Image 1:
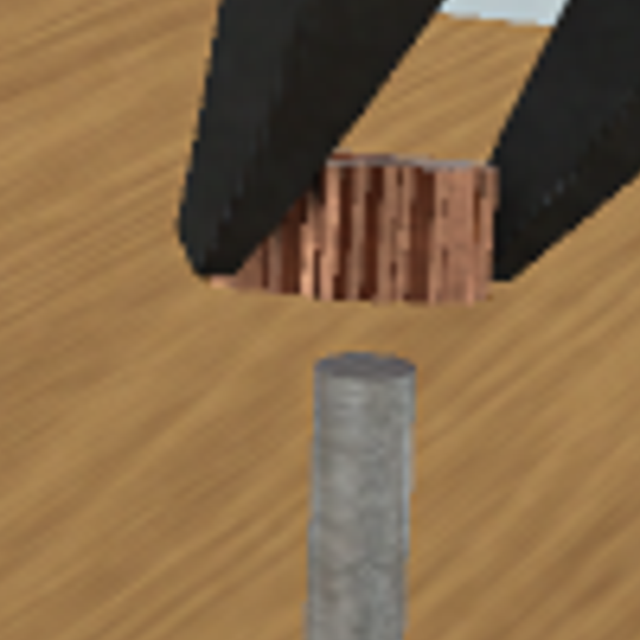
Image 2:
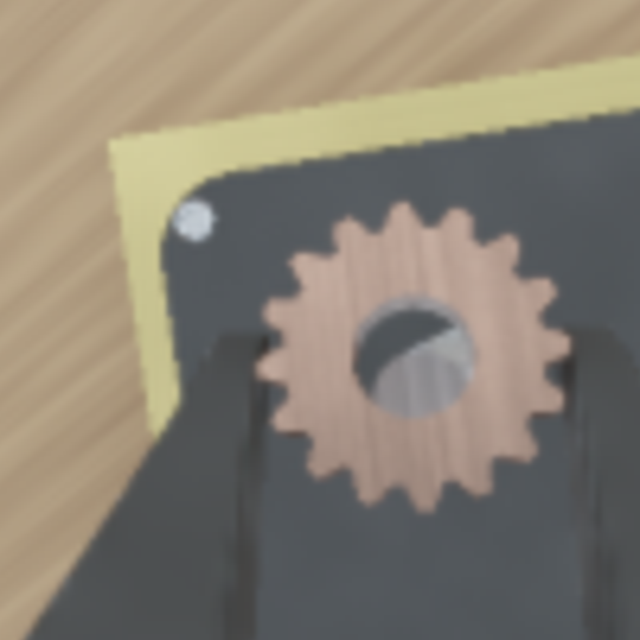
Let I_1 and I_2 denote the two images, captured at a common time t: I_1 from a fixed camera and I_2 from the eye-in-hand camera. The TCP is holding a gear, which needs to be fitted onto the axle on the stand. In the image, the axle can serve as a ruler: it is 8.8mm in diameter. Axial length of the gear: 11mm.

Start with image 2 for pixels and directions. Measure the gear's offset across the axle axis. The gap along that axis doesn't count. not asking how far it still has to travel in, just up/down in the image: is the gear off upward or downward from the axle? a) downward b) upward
b

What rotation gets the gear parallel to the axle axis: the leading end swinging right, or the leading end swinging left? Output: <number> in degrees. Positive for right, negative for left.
7

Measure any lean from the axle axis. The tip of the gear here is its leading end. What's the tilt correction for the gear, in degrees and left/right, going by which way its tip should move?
7° right

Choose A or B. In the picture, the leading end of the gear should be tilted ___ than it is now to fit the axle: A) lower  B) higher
B

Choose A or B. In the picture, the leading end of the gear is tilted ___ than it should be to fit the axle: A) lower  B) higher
A
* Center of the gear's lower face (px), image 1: (348, 290)
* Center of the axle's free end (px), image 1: (365, 366)
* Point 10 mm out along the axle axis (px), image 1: (370, 254)
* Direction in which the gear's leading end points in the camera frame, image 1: [-0.06, 0.99, 0.14]
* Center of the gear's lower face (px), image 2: (414, 365)
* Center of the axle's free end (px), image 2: (422, 400)
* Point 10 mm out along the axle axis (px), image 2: (407, 411)
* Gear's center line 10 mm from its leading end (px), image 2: (413, 357)
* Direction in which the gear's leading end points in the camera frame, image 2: [0.08, 0.06, 1.00]
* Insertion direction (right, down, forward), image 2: [0.19, -0.08, 0.98]
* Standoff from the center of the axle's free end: 6 mm
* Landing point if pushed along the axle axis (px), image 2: (422, 360)
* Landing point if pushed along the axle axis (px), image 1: (345, 356)

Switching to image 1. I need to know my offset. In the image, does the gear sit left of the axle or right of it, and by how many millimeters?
Left of it, 2 mm
